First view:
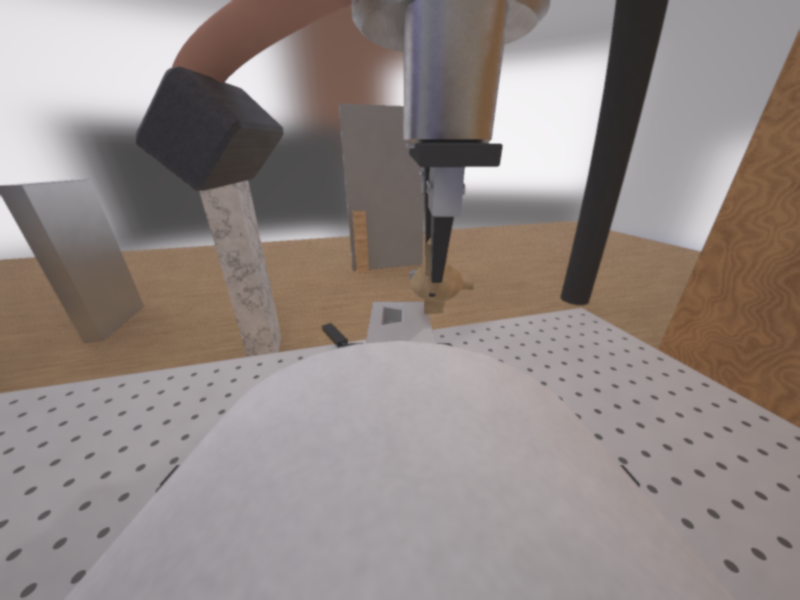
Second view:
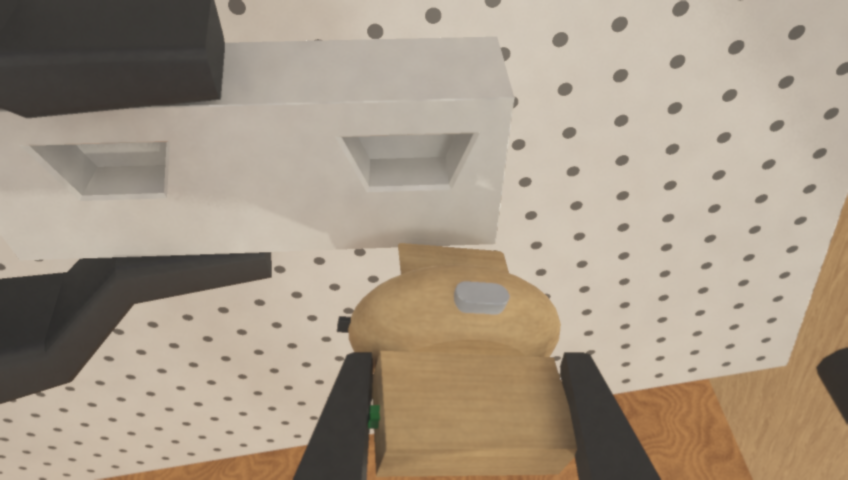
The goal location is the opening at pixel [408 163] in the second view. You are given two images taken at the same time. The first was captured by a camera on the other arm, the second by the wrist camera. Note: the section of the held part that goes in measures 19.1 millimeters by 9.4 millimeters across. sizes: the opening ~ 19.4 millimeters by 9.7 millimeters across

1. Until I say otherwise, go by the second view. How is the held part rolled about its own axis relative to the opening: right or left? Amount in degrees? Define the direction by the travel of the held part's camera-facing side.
right, 12.8 degrees
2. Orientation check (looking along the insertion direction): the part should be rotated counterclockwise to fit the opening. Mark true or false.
True
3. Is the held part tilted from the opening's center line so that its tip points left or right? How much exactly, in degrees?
left, 3.3 degrees
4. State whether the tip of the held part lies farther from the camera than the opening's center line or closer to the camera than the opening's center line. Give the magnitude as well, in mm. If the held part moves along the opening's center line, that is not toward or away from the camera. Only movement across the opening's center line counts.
farther, 22.7 mm
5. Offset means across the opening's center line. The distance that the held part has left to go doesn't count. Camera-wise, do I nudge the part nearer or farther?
nearer
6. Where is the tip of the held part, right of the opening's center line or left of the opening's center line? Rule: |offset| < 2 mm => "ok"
right
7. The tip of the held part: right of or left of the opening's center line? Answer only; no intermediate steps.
right
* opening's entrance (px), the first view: (392, 314)
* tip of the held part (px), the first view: (435, 308)
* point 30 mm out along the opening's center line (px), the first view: (391, 257)
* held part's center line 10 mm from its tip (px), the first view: (436, 290)
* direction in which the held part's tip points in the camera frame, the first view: [0.00, 0.93, 0.37]
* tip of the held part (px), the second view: (444, 264)
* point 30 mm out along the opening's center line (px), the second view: (415, 326)
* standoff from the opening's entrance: 0.7 mm
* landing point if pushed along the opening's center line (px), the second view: (444, 261)
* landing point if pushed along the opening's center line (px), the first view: (435, 309)
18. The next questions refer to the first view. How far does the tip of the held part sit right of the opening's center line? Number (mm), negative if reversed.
+22.0
